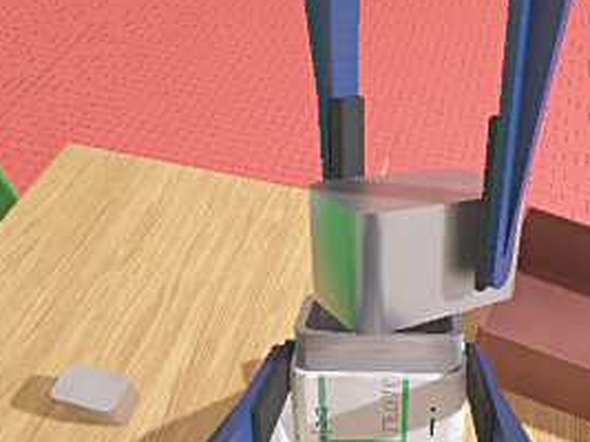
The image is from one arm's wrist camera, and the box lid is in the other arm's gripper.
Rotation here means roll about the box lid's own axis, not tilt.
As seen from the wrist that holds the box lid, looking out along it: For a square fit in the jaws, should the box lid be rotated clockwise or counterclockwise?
counterclockwise
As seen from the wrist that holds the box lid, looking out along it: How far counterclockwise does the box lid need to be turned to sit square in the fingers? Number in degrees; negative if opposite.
26
